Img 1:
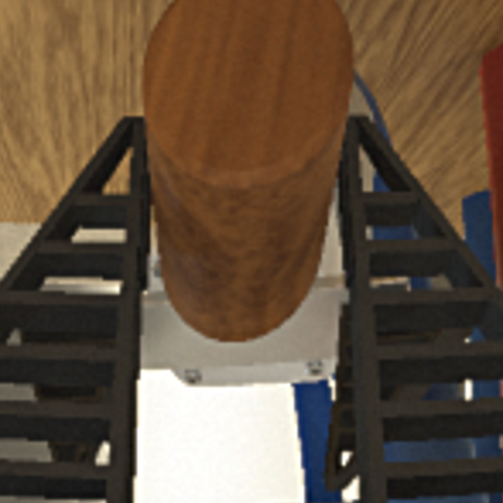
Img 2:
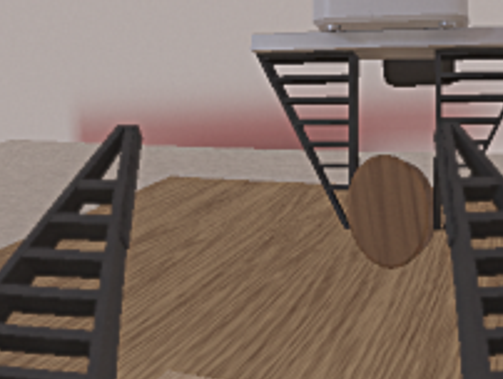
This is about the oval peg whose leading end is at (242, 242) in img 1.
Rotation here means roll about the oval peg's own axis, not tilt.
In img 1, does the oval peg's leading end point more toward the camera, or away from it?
away
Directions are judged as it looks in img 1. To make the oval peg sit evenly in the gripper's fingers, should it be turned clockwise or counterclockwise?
counterclockwise
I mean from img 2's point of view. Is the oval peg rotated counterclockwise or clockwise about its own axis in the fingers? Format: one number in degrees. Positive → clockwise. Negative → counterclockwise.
-9
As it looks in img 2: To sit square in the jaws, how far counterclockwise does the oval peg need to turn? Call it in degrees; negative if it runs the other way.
-9
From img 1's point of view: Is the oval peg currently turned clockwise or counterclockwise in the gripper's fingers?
clockwise
